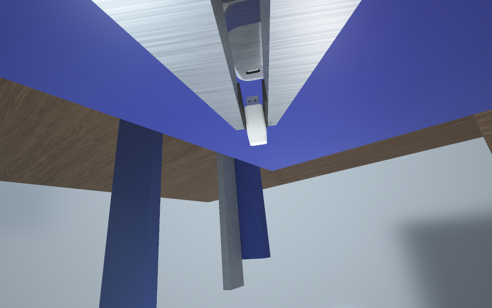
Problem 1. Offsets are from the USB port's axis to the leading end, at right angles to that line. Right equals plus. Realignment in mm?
3 mm
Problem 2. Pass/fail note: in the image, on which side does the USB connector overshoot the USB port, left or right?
Left
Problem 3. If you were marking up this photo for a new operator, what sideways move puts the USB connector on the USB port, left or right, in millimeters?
Right, 3 mm
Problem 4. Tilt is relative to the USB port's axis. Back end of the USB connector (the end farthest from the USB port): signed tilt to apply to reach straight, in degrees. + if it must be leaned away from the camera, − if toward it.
-8°
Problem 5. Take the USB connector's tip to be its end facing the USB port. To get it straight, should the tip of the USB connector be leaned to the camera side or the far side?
Lean it 8° to the far side.
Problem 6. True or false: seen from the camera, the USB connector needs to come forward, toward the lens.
True
